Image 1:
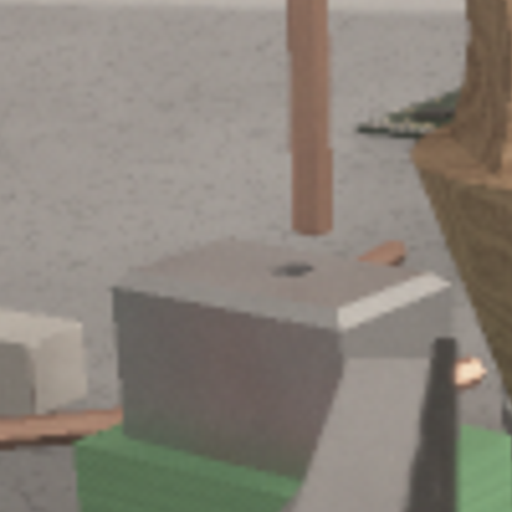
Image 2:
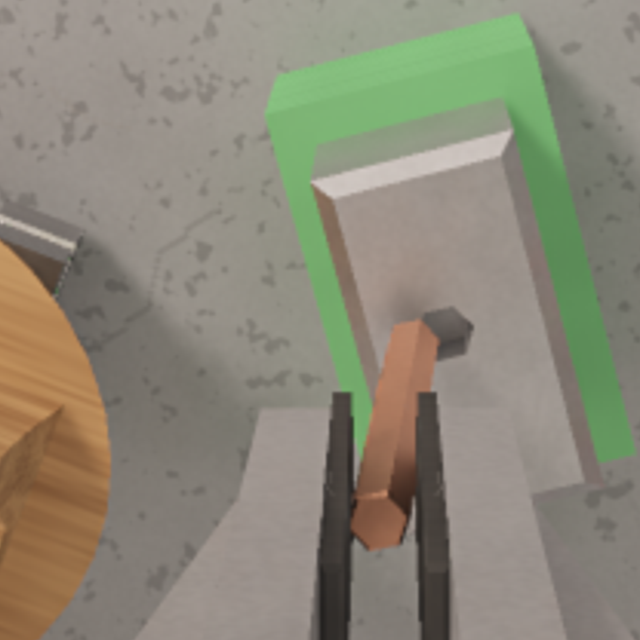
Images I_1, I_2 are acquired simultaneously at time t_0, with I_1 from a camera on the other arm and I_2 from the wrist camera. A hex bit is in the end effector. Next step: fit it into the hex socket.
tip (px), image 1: (312, 232)
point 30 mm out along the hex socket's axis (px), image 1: (272, 0)
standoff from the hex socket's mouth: 3.7 mm
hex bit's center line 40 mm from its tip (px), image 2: (379, 515)
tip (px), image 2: (412, 343)

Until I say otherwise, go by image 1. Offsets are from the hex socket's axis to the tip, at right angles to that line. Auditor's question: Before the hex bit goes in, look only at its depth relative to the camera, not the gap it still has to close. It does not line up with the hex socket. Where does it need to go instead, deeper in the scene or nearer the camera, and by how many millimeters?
Nearer the camera, 1.4 mm

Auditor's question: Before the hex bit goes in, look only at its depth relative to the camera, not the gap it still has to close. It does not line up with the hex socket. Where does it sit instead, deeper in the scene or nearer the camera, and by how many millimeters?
Deeper in the scene, 1.4 mm
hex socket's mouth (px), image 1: (292, 270)
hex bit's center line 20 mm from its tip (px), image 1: (308, 52)
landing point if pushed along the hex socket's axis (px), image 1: (315, 264)

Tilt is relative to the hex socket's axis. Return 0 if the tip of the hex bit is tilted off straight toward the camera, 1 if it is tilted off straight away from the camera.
0
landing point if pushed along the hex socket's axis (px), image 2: (412, 331)
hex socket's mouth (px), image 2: (445, 333)

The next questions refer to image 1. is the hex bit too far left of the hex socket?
no

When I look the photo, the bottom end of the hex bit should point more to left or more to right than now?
right

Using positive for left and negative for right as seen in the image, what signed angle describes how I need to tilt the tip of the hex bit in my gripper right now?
-3°
